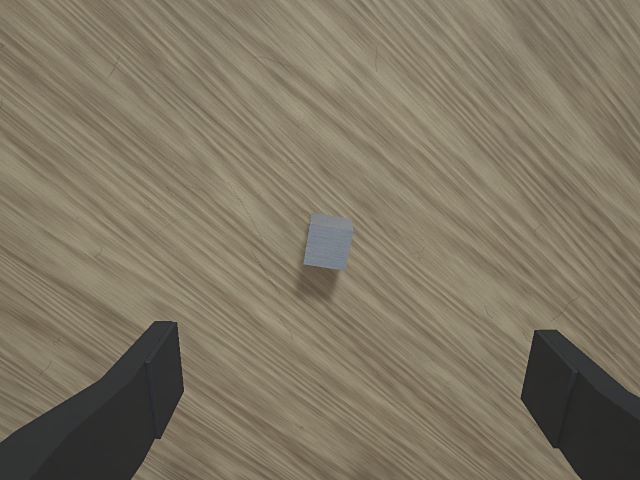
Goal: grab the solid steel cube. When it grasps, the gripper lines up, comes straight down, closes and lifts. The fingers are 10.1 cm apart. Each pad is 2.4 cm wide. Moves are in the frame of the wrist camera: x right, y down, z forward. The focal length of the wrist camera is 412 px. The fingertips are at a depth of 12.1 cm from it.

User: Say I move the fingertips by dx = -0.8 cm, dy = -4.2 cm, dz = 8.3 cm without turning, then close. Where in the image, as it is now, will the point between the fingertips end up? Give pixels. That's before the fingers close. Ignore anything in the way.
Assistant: [322, 226]

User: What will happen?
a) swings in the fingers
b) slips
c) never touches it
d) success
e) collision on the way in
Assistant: d

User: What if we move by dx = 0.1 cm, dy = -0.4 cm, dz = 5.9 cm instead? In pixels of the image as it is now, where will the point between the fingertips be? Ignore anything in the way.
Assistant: [344, 311]

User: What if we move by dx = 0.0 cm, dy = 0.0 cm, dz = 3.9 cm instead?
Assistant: [345, 331]

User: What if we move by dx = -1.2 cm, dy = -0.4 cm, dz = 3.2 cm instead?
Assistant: [314, 325]

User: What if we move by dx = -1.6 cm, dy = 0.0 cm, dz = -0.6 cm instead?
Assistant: [299, 366]
